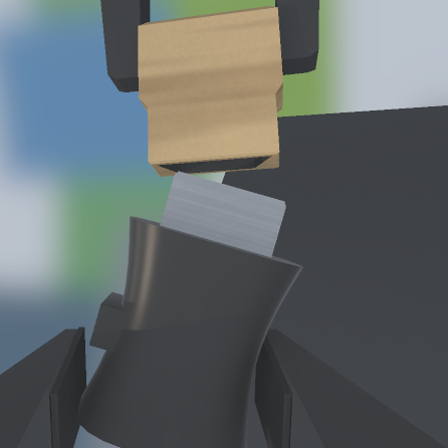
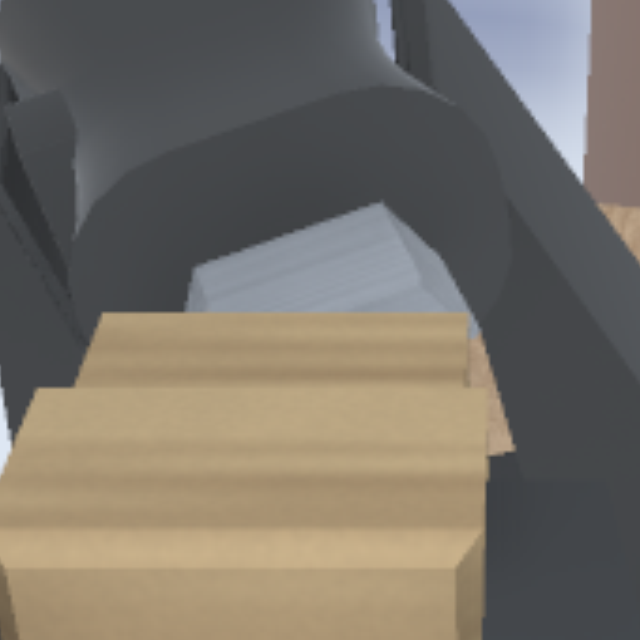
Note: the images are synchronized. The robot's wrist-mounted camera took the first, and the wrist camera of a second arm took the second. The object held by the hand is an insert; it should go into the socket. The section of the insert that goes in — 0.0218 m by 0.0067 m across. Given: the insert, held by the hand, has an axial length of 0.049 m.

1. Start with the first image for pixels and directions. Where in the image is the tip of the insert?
(229, 187)
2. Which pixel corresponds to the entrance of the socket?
(215, 166)
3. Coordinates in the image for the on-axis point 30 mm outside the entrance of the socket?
(221, 319)
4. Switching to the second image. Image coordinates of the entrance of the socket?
(291, 372)
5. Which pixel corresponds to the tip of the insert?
(336, 351)
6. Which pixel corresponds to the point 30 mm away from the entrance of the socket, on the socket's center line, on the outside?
(327, 196)
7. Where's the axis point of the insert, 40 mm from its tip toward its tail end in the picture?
(214, 85)
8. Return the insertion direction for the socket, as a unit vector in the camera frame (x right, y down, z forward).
[0.00, 0.60, -0.80]
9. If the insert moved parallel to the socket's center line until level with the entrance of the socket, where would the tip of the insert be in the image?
(331, 383)
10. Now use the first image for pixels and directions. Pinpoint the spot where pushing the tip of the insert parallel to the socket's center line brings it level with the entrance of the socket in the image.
(228, 163)
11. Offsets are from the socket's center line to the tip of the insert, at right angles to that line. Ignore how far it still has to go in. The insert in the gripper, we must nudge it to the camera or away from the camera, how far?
Away from the camera, 1.1 mm.
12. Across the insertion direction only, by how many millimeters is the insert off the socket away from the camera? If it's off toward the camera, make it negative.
-1.1 mm
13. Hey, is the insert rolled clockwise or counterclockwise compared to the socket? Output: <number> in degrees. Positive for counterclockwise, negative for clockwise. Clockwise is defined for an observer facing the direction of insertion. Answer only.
-11.4
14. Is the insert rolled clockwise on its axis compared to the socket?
yes
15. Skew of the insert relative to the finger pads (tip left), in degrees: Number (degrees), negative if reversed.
-16.0
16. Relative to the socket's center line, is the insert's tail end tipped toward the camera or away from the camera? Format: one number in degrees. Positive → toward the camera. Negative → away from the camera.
-10.7
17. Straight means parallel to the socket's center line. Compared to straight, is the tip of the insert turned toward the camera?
Yes
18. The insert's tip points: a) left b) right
b
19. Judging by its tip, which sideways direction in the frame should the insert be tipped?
Left
